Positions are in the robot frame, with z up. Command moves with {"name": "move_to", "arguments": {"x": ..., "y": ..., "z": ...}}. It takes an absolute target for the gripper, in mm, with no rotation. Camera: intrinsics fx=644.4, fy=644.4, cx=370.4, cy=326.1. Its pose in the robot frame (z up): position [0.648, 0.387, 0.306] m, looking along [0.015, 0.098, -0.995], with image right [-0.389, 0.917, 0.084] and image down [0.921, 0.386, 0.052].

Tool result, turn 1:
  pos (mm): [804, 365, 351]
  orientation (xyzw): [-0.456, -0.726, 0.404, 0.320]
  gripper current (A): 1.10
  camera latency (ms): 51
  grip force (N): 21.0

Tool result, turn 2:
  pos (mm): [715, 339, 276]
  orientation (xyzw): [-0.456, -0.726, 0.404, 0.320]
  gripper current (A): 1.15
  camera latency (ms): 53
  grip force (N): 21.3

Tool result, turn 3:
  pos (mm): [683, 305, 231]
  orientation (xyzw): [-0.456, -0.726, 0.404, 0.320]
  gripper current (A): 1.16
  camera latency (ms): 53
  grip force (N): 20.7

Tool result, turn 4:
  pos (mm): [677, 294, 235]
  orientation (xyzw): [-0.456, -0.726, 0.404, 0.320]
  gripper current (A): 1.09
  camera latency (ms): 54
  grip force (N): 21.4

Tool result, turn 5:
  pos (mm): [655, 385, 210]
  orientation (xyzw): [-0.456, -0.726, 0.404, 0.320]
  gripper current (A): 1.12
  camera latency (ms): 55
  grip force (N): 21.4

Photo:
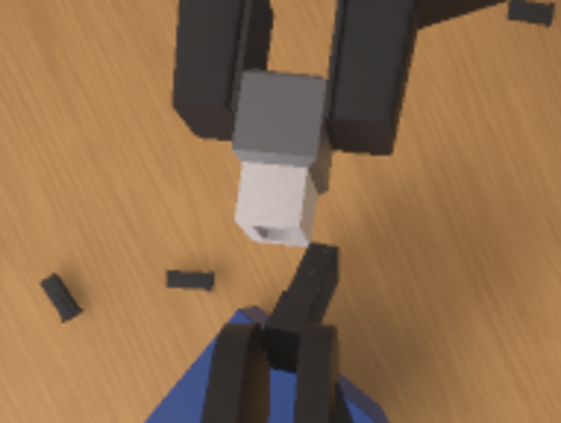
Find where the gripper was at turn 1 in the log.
[804, 365, 351]
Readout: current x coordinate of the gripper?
655 mm
